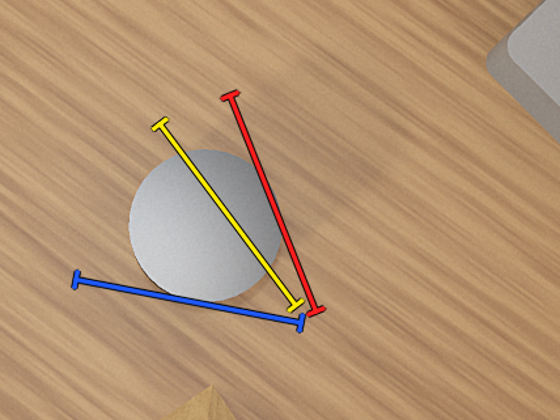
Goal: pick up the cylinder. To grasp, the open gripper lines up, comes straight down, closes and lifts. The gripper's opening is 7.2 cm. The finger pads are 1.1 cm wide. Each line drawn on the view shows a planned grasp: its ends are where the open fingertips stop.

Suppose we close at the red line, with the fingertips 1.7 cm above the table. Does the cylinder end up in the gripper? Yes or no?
No
